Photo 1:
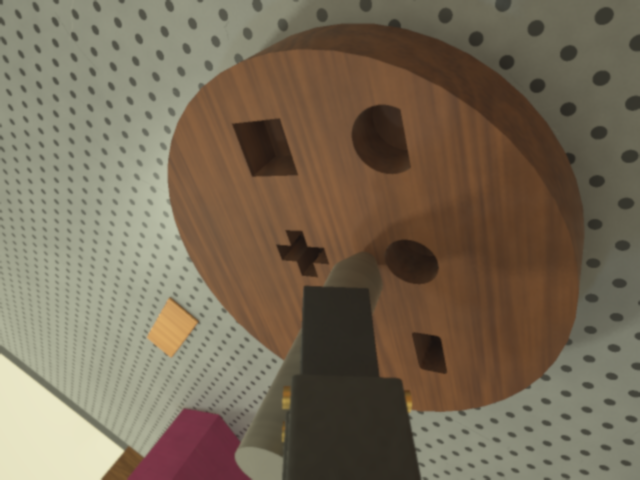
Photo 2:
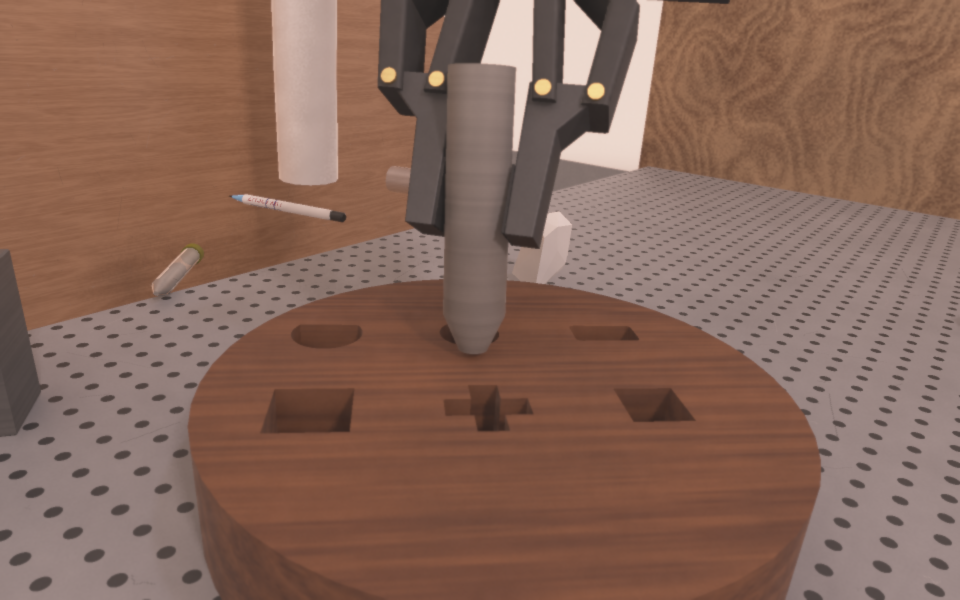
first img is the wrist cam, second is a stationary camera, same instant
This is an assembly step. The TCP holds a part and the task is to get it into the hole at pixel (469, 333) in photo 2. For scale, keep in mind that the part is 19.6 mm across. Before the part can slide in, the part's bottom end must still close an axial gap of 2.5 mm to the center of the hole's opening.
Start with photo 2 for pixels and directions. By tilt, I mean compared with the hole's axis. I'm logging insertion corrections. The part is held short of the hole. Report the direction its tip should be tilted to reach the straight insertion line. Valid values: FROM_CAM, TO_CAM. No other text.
FROM_CAM
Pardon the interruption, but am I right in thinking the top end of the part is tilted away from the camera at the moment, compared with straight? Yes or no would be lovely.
Yes
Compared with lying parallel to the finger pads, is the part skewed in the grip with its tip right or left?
Right
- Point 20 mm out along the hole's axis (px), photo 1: (392, 298)
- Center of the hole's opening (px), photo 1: (410, 262)
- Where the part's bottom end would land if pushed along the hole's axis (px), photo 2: (472, 356)
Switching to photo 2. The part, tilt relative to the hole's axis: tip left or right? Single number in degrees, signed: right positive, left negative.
1
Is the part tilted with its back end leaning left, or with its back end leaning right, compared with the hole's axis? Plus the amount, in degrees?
Left, 1°
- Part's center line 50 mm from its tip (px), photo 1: (320, 361)
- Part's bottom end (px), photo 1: (365, 261)
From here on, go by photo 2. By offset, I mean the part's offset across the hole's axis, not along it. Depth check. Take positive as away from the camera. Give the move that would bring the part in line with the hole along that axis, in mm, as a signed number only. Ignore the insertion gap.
+17.4
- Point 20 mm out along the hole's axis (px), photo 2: (472, 278)
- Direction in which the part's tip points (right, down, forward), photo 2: [-0.03, 0.97, 0.26]
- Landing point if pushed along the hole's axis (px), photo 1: (367, 257)
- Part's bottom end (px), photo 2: (472, 349)
